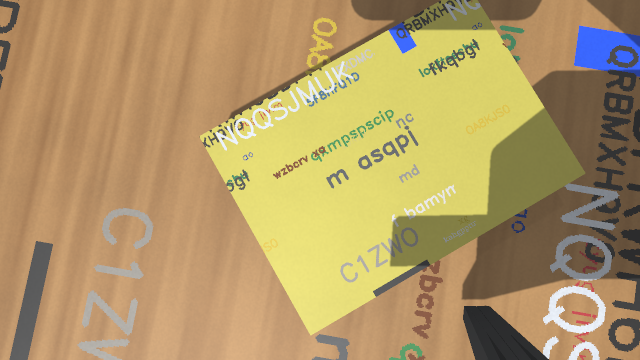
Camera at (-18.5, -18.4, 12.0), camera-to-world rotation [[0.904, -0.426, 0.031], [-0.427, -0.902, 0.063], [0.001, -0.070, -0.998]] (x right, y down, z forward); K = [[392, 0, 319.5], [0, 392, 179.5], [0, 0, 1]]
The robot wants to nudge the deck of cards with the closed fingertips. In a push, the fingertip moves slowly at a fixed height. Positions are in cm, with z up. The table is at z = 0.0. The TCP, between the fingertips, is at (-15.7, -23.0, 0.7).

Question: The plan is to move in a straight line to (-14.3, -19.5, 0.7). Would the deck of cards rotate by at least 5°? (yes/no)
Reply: yes

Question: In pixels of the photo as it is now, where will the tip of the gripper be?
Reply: (464, 179)

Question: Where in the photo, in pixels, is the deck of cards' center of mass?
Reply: (386, 158)

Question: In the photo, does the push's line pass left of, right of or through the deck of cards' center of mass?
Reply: Right of it
